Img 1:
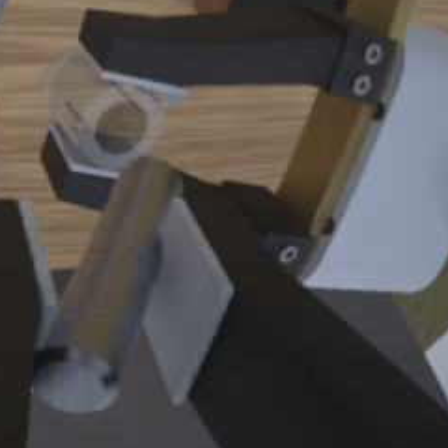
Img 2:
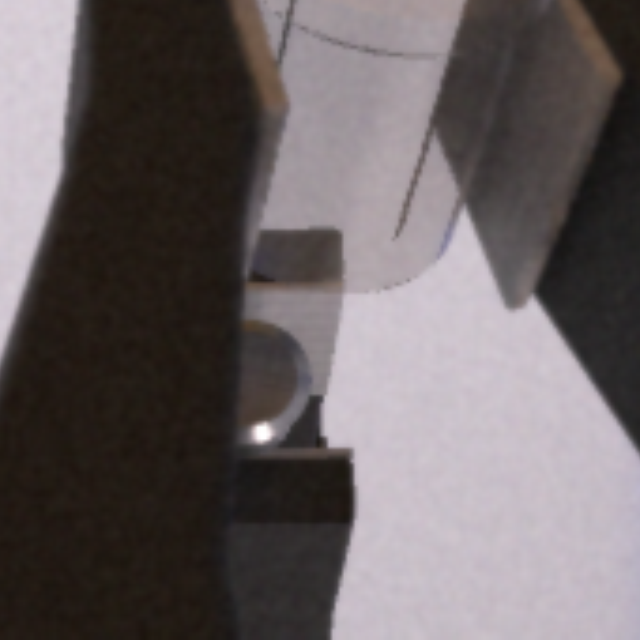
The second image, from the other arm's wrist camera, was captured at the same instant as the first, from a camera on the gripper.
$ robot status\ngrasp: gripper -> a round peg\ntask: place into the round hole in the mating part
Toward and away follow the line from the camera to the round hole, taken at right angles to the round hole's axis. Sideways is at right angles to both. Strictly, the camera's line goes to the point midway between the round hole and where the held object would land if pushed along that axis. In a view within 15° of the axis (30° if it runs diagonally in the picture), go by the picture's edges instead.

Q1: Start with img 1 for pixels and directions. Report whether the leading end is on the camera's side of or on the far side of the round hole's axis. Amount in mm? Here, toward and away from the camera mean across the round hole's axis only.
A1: 4.6 mm to the camera's side

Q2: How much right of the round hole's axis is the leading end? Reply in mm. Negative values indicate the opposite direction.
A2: -2.7

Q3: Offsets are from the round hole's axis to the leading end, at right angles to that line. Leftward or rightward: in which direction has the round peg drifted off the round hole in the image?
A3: Leftward

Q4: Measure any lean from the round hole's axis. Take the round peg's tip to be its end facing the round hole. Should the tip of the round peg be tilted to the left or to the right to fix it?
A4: The tip should be tilted to the left.

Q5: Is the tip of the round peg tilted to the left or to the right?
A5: The tip is tilted to the right.
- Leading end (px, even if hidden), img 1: [151, 182]
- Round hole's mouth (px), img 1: [121, 128]
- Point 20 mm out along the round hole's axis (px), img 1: [157, 167]
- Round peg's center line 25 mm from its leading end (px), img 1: [122, 261]
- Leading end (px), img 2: [246, 379]
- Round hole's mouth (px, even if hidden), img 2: [326, 204]
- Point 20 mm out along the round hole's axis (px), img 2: [277, 365]
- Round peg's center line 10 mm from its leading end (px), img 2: [242, 392]
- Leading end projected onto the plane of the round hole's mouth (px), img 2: [308, 161]
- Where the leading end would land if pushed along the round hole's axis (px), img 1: [100, 124]

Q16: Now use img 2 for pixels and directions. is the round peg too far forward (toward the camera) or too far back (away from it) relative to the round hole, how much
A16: too far back, 4.8 mm

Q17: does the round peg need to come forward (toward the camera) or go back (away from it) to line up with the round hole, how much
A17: forward, 4.8 mm
